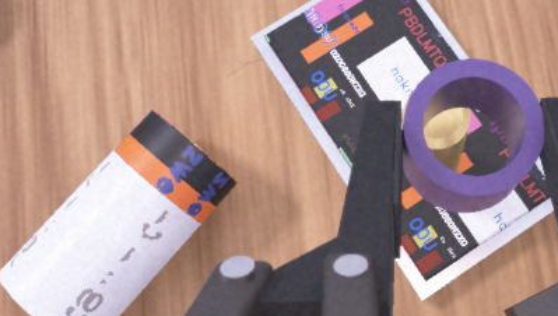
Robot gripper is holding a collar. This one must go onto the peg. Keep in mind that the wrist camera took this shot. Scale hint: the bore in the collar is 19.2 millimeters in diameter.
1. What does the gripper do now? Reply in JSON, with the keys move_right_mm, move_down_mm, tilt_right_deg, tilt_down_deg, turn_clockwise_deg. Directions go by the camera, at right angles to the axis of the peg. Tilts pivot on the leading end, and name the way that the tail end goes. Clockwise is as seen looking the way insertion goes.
{"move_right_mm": -5.0, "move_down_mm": -11.8, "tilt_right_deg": -2, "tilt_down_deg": 0, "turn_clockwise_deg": 0}

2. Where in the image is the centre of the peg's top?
[436, 113]

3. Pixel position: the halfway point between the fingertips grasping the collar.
[470, 124]

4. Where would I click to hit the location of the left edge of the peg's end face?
[410, 113]

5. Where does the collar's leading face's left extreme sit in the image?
[400, 150]

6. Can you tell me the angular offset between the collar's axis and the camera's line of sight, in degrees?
15 degrees

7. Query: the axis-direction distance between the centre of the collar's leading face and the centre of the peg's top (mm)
12 mm

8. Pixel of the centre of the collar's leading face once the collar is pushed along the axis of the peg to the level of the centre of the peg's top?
[459, 163]

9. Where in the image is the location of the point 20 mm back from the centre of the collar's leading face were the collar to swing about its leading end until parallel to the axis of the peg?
[469, 126]
